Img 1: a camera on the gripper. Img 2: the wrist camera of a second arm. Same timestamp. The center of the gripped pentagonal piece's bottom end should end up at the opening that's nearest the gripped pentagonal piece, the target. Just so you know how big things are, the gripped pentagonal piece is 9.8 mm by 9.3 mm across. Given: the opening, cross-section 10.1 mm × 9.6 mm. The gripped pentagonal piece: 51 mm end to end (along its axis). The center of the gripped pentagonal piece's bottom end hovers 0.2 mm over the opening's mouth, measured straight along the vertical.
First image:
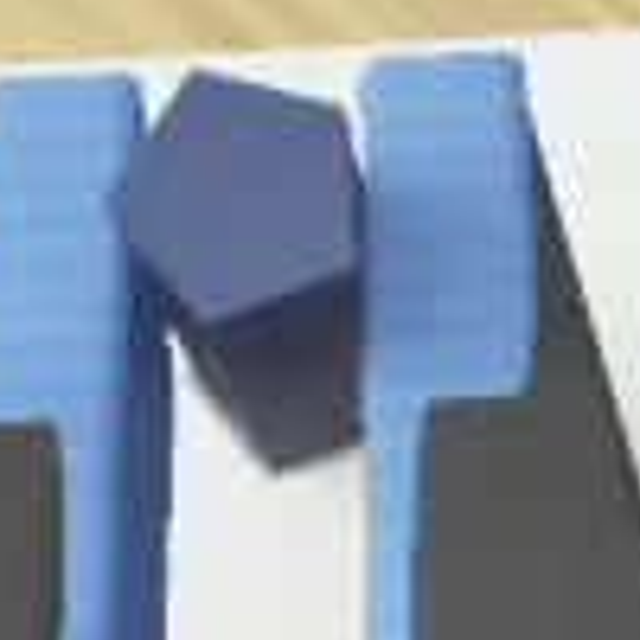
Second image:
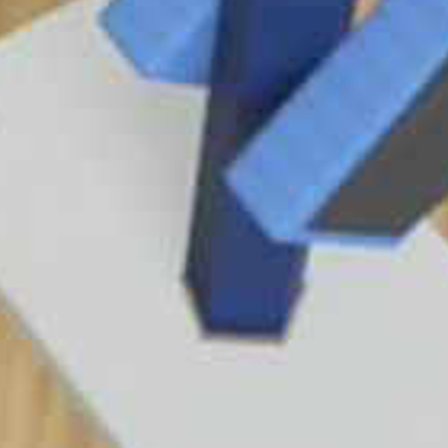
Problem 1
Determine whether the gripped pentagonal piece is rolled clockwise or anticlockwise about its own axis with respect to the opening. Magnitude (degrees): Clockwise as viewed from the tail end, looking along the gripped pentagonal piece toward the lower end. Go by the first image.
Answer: 0°
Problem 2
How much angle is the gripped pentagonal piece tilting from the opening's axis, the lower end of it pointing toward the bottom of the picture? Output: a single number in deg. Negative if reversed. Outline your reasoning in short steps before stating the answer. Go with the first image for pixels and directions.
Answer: Lower end at x=302, y=371
50 mm back along its center line: x=241, y=196
If it were straight, that would be at x=236, y=208
The difference has a component of 12.0 px toward the top of the picture
At about 26.29 px/mm, that's 12.0 / 26.29 = 0.5 mm
Its tail end leans asin(0.5 / 50) = 1° that way, so its lower end points toward the bottom of the picture
So: 1
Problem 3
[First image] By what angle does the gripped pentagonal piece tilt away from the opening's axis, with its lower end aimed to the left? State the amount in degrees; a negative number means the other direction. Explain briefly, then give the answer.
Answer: Lower end at x=302, y=371
50 mm back along its center line: x=241, y=196
If it were straight, that would be at x=236, y=208
The difference has a component of 4.8 px to the right
At about 26.57 px/mm, that's 4.8 / 26.57 = 0.2 mm
Its tail end leans asin(0.2 / 50) = 0° that way
So: 0
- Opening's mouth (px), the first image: x=302, y=370
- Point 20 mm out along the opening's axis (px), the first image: x=280, y=314
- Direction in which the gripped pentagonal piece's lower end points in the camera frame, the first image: [0.04, 0.14, 0.99]
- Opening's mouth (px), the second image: x=242, y=292
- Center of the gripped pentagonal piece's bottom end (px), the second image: x=243, y=290
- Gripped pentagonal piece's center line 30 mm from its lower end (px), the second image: x=278, y=78
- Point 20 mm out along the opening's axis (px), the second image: x=267, y=155
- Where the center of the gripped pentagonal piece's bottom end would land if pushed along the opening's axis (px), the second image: x=243, y=291
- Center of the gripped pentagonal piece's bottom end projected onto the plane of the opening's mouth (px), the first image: x=302, y=372
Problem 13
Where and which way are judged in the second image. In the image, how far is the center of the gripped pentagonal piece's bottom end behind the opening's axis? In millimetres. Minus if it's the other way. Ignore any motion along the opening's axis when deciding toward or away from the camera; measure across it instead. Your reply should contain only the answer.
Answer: 0.1
